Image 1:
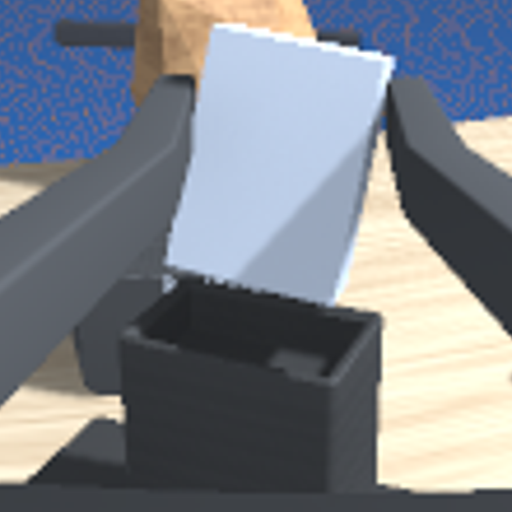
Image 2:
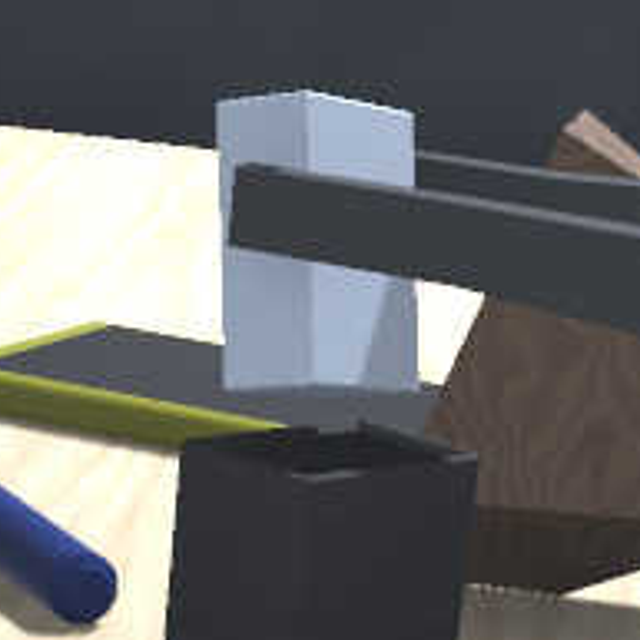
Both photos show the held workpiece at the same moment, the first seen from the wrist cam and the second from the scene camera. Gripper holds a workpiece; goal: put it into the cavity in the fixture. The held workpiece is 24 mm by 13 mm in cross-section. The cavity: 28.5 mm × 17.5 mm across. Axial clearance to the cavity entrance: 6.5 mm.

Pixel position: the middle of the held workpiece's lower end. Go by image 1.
(257, 278)
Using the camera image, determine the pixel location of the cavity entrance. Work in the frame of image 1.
(252, 325)
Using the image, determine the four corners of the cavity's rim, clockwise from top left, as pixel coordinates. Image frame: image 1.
(135, 332), (190, 283), (366, 316), (324, 373)
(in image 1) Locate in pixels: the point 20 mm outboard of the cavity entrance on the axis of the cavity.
(251, 196)
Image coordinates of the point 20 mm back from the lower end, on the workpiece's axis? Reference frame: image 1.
(285, 142)
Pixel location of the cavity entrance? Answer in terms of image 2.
(332, 447)
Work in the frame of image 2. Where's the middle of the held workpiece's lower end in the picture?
(323, 391)
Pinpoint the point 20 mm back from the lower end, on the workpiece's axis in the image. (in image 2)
(319, 228)
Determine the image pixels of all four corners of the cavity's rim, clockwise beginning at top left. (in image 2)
(201, 441), (359, 422), (460, 452), (304, 473)
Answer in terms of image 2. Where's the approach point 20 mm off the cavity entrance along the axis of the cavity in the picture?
(349, 286)
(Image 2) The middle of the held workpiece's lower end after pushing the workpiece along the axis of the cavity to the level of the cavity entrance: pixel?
(318, 443)
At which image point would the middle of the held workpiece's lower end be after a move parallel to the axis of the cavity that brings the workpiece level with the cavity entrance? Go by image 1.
(257, 318)
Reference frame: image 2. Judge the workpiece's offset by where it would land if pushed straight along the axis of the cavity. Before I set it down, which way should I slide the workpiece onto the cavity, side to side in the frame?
Right
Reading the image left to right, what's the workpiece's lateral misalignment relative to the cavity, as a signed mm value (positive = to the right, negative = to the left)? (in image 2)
-1.9 mm
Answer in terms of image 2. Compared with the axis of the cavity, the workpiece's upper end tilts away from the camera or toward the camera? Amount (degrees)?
away, 15 degrees
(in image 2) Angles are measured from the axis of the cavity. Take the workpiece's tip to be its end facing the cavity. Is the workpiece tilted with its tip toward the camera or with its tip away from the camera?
It's tilted 15° with its tip toward the camera.
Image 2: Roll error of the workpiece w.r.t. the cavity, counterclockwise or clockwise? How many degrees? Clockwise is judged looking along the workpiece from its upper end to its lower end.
counterclockwise, 10 degrees
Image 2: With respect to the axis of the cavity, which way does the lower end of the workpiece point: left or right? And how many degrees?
right, 7 degrees
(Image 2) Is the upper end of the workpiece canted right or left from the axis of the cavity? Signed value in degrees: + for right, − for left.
-7
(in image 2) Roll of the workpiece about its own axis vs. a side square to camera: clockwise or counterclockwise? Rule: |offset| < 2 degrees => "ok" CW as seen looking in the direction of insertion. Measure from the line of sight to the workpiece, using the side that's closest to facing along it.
clockwise
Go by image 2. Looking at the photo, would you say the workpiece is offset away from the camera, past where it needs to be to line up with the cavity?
Yes
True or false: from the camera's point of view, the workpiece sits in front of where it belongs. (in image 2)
False
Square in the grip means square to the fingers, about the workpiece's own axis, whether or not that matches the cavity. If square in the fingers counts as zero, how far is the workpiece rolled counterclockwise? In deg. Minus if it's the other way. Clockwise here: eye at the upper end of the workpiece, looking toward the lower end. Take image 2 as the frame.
-11
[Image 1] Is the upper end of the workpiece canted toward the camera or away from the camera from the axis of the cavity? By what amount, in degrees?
away, 12 degrees
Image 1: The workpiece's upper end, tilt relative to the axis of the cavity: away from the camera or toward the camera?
away
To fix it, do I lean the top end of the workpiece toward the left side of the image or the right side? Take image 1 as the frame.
Left side
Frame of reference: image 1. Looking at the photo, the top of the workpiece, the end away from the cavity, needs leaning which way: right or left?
left
